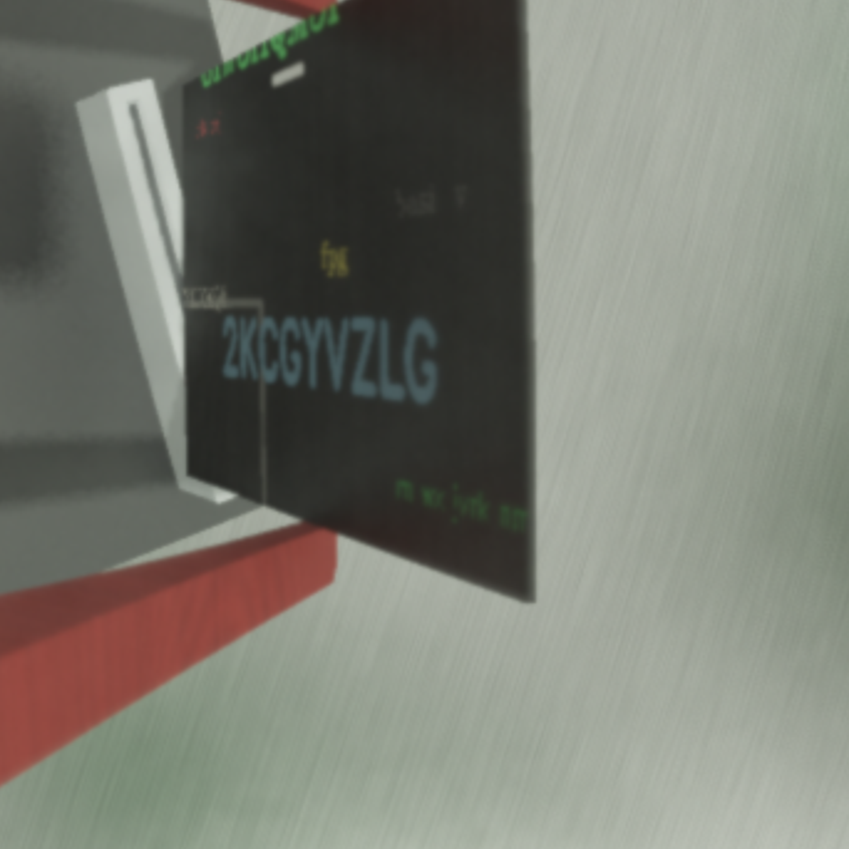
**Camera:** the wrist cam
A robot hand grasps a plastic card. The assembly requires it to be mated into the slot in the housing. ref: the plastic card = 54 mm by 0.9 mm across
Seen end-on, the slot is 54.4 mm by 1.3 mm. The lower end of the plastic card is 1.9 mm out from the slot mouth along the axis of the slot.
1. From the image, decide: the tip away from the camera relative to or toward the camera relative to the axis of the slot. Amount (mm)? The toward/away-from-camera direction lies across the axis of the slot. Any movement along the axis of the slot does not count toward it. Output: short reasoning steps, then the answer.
Tip at (185,280), slot at (183,293)
Gap along the axis ≈ 1.9 mm
Pushed straight in, it lands at (180,280)
Its miss has a component of 3.1 px toward the camera
Scale that way ≈ 6.6 px/mm
Offset = 3.1 / 6.6 = 0.5 mm
So: Toward, 0.5 mm

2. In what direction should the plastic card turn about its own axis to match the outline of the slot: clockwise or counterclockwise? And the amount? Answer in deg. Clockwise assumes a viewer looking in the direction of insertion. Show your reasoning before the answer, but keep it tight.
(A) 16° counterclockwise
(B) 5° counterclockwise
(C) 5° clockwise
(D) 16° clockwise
Across its tip, its midline runs from (184,95) to (188,465)
Matched to the slot, that would run from (136,100) to (236,456)
So it's rolled about 16° clockwise
So: A

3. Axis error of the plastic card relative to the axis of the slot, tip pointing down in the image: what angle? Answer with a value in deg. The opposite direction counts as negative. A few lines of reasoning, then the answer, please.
Tip at (185,280)
50 mm back along its center line: (335,269)
If it were straight, that would be at (378,277)
The difference has a component of 8.4 px up in the image
At about 9.79 px/mm, that's 8.4 / 9.79 = 0.9 mm
Its rear end leans asin(0.9 / 50) = 1° that way, so its tip points down in the image
So: 1

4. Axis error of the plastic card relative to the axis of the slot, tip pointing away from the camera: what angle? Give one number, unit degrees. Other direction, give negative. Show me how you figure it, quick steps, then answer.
Tip at (185,280)
50 mm back along its center line: (335,269)
If it were straight, that would be at (378,277)
The difference has a component of 42.0 px toward the camera
At about 8.39 px/mm, that's 42.0 / 8.39 = 5.0 mm
Its rear end leans asin(5.0 / 50) = 6° that way, so its tip points away from the camera
So: 6

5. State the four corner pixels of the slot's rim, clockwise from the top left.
(131,111), (140,109), (235,468), (227,472)

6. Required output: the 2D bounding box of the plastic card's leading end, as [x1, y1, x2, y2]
[181, 95, 192, 465]

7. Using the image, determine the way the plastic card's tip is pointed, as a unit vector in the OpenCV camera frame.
[-0.43, 0.03, 0.90]
